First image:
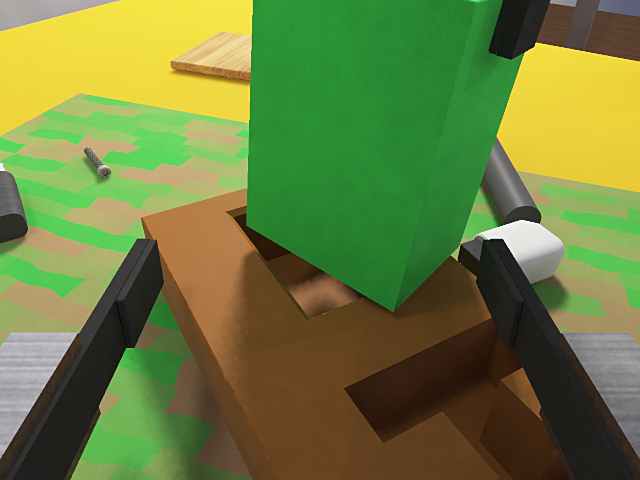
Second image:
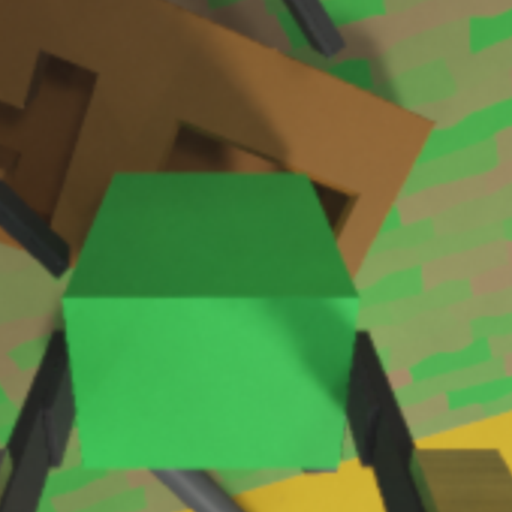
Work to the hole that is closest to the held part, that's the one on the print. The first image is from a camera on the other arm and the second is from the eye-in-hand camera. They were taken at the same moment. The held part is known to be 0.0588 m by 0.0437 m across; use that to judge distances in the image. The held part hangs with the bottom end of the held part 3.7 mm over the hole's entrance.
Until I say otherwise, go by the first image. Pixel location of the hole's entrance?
(324, 238)

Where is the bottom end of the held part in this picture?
(353, 236)

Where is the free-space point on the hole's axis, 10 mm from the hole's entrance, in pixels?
(325, 214)

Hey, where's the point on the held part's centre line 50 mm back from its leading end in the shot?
(379, 97)

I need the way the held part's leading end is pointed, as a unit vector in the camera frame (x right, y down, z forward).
[-0.11, 0.79, 0.61]

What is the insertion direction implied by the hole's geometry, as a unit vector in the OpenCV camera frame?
[-0.01, 0.79, 0.61]

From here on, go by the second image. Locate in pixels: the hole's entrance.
(240, 227)

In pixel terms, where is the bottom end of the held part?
(210, 240)

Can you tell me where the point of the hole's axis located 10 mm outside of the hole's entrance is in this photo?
(244, 236)

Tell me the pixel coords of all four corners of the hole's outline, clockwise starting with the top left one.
(180, 126), (352, 196), (293, 314), (130, 256)

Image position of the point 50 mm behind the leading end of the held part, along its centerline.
(210, 312)

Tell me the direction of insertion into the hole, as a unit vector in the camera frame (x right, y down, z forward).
[-0.07, -0.43, 0.90]

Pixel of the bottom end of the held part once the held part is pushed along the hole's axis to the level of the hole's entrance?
(209, 236)

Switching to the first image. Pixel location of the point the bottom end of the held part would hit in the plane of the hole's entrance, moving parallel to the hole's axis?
(353, 245)

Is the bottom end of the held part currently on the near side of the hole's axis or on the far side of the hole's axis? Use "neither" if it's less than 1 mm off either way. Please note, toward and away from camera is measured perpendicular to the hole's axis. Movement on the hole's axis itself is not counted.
near side

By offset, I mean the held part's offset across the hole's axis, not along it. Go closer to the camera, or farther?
Farther.

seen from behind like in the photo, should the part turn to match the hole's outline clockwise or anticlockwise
clockwise

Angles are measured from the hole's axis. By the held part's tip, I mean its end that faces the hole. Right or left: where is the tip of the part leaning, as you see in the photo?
left

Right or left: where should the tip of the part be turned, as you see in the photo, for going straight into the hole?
right
